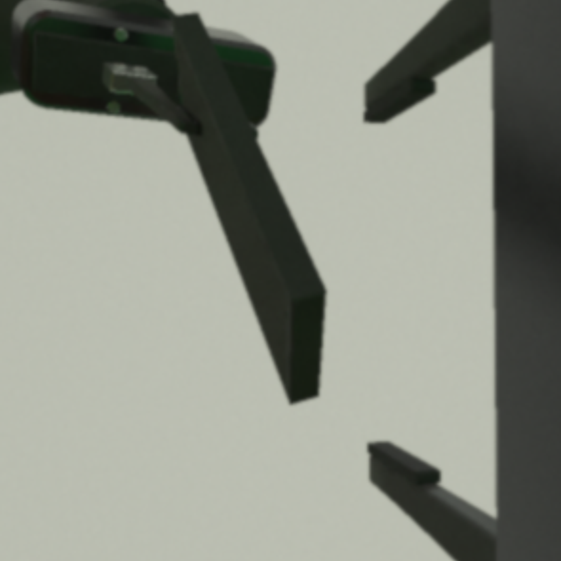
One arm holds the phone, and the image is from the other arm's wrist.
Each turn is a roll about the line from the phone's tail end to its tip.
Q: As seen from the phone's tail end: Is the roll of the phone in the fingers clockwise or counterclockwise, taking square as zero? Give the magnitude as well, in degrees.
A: 18 degrees clockwise
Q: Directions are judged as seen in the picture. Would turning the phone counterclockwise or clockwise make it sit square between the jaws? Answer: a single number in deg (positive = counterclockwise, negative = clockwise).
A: -18
